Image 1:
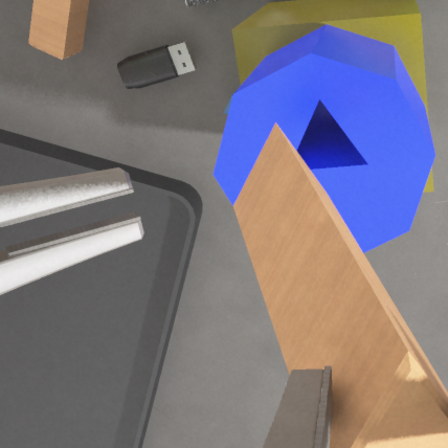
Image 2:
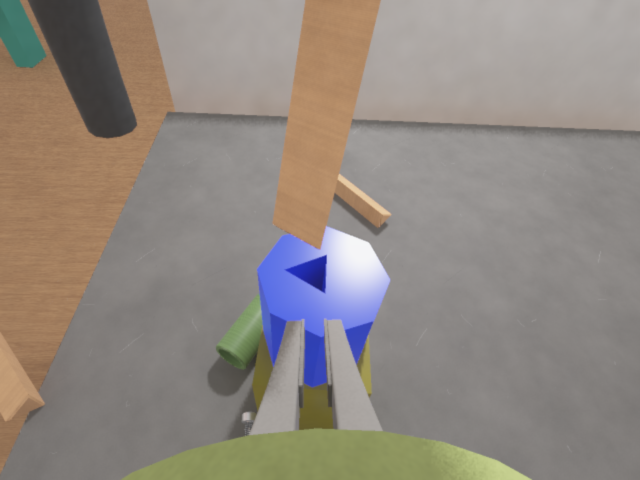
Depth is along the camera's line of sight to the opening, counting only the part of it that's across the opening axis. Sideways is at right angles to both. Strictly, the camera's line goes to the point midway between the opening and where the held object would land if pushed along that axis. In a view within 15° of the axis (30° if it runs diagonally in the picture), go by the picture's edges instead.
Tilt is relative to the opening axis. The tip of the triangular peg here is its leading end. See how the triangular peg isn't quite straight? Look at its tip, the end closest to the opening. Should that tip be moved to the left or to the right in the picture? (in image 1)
Right
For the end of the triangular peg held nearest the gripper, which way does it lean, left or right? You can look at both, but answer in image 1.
right
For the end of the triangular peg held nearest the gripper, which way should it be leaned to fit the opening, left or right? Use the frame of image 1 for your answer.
left
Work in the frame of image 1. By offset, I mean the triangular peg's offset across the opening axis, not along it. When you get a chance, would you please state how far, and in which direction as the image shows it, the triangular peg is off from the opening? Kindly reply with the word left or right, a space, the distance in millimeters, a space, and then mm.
left 9.6 mm
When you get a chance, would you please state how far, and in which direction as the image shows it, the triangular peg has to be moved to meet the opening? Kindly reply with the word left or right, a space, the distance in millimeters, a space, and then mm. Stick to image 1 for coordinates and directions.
right 9.6 mm
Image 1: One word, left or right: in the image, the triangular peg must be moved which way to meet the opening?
right
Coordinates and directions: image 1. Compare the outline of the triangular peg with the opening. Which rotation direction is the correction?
Counterclockwise
